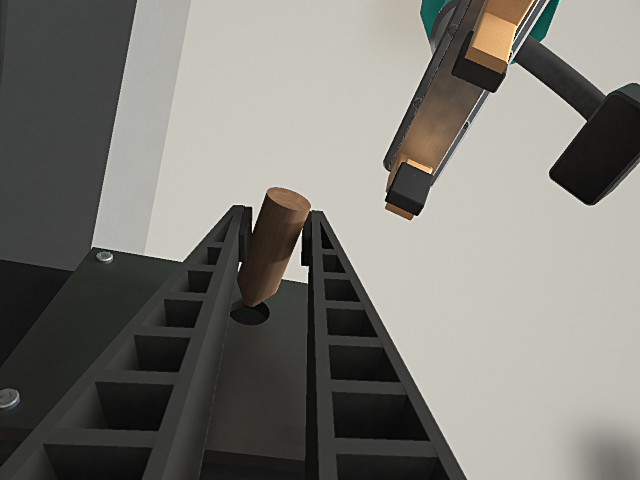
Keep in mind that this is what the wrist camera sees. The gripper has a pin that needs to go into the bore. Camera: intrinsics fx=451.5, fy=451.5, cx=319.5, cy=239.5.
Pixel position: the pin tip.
(249, 302)

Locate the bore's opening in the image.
(248, 310)

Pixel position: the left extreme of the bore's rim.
(227, 307)

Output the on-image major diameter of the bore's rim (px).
42 px

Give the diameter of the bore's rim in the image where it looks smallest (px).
28 px

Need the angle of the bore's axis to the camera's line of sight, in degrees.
49.5°

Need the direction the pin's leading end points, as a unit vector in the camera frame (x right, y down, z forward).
[-0.36, 0.83, 0.43]

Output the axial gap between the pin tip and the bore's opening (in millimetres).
2.3 mm

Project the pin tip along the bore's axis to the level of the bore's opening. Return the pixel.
(248, 308)

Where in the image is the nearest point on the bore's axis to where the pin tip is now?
(250, 304)

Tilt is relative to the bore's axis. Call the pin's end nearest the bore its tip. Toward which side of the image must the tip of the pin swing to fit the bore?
Right

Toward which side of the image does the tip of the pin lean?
Left

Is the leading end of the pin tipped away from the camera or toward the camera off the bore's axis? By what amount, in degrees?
Toward, 2.8°

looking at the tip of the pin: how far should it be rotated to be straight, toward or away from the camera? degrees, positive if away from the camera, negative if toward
+2.8°

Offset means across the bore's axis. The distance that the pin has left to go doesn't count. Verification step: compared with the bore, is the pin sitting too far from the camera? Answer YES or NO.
YES

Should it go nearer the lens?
Yes
